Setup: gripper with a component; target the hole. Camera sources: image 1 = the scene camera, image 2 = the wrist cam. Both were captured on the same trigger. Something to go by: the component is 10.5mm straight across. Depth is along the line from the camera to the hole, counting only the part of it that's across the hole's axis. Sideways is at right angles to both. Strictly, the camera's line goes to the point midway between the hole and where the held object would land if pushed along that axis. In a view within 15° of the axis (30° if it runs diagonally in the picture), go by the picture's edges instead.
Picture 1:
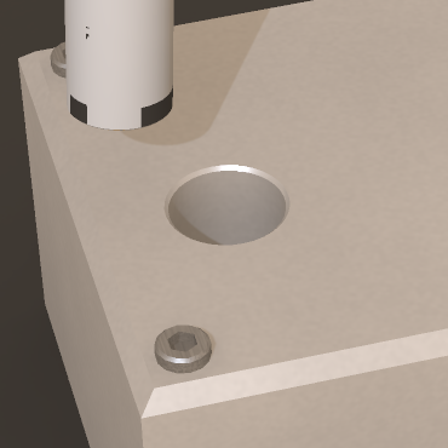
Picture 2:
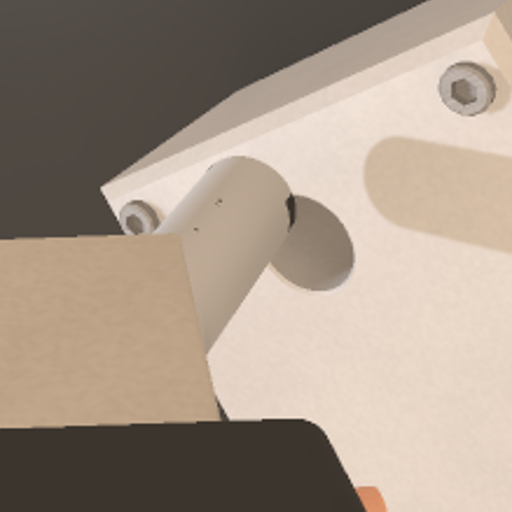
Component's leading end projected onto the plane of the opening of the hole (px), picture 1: [126, 191]

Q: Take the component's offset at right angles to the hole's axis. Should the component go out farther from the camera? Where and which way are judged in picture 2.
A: Yes

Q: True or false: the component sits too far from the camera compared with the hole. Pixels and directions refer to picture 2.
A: False

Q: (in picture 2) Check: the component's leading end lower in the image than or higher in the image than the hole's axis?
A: Higher
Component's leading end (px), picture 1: [119, 106]
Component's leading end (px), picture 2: [249, 199]
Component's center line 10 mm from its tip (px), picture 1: [119, 15]

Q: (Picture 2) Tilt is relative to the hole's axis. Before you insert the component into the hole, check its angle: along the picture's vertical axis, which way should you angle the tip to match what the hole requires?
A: Down
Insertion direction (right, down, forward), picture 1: [0.06, 0.73, 0.68]
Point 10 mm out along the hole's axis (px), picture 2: [262, 286]
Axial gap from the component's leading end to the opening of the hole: 10.8 mm
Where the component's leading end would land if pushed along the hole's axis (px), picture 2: [295, 160]
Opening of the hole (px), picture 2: [303, 245]

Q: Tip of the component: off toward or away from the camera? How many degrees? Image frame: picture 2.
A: Away, 5°
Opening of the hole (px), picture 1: [226, 204]
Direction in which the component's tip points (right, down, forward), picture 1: [0.00, 0.82, 0.58]
